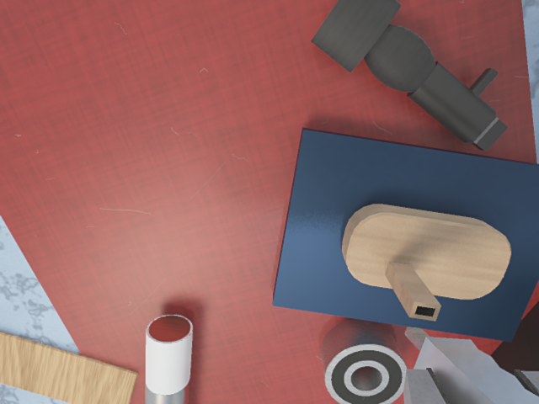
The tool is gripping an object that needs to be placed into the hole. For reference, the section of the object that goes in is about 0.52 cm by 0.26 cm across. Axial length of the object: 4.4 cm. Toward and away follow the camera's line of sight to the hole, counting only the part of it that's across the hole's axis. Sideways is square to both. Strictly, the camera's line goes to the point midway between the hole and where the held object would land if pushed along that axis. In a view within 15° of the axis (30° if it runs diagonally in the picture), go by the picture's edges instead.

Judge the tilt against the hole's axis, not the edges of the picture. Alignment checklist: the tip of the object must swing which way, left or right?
right
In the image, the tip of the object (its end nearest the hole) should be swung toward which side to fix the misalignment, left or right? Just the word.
right
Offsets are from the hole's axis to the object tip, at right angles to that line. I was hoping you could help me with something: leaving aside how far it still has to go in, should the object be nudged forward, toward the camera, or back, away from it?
forward
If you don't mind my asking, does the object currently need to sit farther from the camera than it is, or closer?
closer
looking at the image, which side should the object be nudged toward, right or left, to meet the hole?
right
